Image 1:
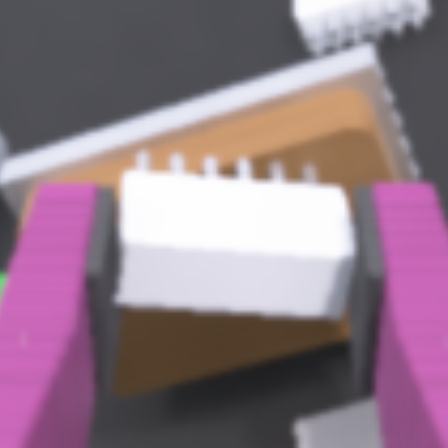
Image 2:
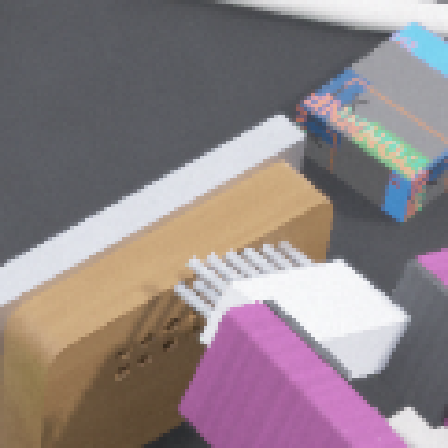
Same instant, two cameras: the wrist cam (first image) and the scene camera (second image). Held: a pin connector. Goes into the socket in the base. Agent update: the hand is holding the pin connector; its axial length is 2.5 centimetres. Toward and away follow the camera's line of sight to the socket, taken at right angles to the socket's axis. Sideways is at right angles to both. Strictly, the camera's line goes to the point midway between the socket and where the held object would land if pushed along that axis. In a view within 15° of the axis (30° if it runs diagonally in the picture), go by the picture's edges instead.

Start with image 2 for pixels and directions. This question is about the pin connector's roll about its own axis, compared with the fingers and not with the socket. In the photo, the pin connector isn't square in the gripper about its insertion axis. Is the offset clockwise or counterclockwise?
Clockwise
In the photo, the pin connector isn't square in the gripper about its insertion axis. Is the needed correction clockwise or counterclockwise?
Counterclockwise
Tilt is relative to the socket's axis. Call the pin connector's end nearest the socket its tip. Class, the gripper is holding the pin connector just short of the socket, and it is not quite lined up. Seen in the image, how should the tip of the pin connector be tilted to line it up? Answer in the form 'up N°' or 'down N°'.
up 4.2°
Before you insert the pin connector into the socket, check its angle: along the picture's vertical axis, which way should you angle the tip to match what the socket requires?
Up
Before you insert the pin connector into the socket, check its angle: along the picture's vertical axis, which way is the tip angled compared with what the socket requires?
Down
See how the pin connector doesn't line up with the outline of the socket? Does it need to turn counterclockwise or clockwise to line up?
counterclockwise
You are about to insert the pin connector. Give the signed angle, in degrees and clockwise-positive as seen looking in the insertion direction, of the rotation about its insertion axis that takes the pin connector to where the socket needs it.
-28.6°
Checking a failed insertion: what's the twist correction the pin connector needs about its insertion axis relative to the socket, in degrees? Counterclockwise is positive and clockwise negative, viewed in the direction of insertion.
28.6°
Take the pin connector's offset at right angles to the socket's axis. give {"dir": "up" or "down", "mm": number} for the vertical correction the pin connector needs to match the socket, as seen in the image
{"dir": "down", "mm": 13}
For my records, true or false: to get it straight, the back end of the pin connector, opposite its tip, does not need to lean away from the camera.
True
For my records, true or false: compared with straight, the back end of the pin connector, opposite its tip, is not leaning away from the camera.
False
